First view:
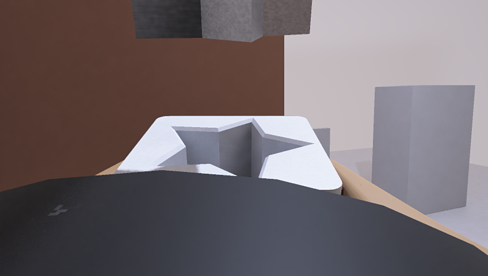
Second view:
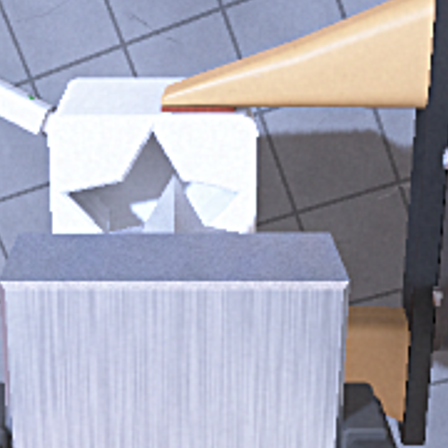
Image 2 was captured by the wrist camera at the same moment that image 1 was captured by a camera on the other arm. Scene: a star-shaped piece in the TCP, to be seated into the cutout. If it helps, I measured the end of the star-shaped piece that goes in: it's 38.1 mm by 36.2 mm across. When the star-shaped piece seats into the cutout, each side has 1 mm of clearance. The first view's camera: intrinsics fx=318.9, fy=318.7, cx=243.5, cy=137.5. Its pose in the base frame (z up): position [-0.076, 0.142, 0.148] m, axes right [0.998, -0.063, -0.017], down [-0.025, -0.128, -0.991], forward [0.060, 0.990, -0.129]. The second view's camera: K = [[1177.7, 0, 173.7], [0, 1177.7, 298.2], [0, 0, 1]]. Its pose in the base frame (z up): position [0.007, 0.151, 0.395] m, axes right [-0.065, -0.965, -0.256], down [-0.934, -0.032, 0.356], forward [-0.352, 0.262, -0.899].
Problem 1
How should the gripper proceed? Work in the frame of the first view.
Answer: Move the star-shaped piece 1.0 mm right and 5.0 mm away from the camera. Then push it straight in.
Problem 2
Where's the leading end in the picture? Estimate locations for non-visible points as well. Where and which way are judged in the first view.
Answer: (222, 33)
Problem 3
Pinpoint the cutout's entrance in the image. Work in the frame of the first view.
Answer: (228, 143)
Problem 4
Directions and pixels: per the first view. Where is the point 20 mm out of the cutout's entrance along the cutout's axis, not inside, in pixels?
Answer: (227, 71)
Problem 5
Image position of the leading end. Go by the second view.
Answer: (174, 264)
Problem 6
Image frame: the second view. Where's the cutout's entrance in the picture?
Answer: (153, 221)
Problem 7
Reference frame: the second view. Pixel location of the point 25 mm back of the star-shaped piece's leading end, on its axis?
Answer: (174, 305)
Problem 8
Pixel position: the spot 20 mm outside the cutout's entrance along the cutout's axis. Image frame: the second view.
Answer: (151, 247)
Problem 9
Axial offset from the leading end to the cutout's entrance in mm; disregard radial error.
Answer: 29.6 mm
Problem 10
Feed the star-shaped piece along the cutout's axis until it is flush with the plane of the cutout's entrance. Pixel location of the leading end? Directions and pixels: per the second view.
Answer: (174, 224)
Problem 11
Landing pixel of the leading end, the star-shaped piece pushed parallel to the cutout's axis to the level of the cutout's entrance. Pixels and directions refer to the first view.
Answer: (225, 150)
